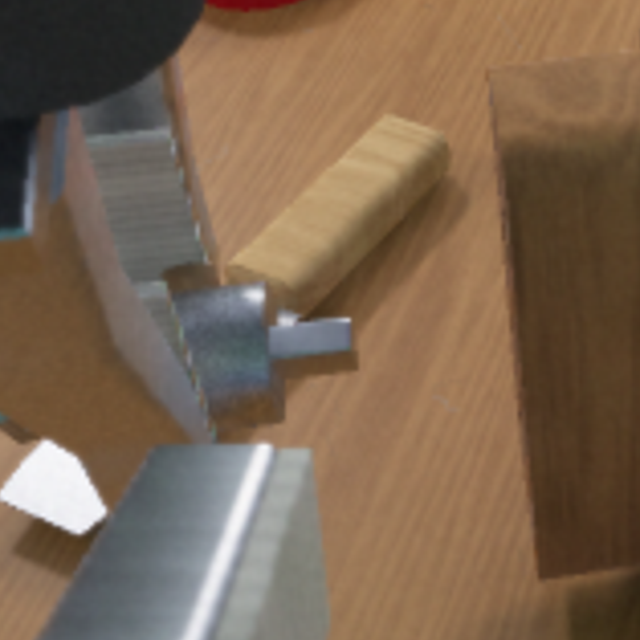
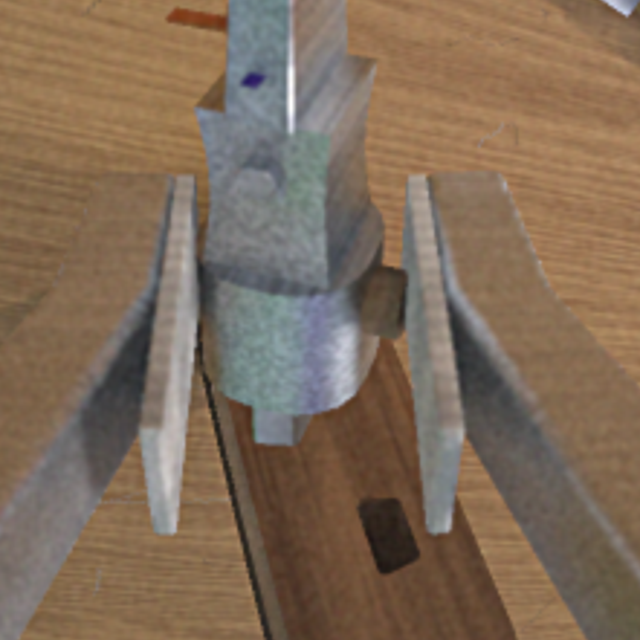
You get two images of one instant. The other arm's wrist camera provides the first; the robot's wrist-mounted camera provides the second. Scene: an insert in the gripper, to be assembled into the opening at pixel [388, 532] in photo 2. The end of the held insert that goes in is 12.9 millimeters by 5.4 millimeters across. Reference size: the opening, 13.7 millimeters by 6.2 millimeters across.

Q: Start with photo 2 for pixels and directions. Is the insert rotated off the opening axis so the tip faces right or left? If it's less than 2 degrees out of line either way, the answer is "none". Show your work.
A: Tip at [291, 412]
50 mm back along its center line: [289, 59]
If it were straight, that would be at [281, 62]
The difference has a component of 7.4 px right
At about 10.32 px/mm, that's 7.4 / 10.32 = 0.7 mm
Its back end leans asin(0.7 / 50) = 1° that way, so its tip points left
So: none

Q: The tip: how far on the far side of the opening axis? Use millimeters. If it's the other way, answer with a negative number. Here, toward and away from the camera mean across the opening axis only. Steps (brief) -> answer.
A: Photo 2: tip at [291, 412], opening at [388, 532]
Photo 1: tip at [354, 343], opening at [505, 243]
Let g be the gap along the axis, d the offset away from photo 2's camera, and s the offset to the right in photo 2
s ≈ -12.5 mm
In photo 2 it looks 14.1 mm out along the axis: 0.59 g + 0.81 d + 0.05 s = 14.1
In photo 1 it looks 22.5 mm out along the axis: 1.0 g + 0.02 d + 0.02 s = 22.5
Solving: g = 22.7 mm, d = 1.6 mm
So: 1.6

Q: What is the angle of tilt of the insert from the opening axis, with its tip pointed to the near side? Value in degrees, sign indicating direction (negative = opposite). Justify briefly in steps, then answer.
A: Tip at [291, 412]
50 mm back along its center line: [289, 59]
If it were straight, that would be at [281, 62]
The difference has a component of 3.3 px to the far side
At about 5.28 px/mm, that's 3.3 / 5.28 = 0.6 mm
Its back end leans asin(0.6 / 50) = 1° that way, so its tip points to the near side
So: 1

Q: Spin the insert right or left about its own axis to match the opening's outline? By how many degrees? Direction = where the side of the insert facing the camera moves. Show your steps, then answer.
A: Across its tip, its midline runs from [272, 407] to [311, 417]
Matched to the opening, that would run from [271, 415] to [312, 409]
So it's rolled about 33° left
So: Right, 33 degrees
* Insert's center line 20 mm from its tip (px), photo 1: [208, 360]
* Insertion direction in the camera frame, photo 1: [0.98, -0.11, 0.15]
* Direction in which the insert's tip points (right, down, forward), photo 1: [0.99, -0.11, 0.13]
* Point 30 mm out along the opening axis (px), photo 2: [397, 383]
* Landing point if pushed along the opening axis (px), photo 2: [295, 520]
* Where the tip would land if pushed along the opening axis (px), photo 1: [515, 322]
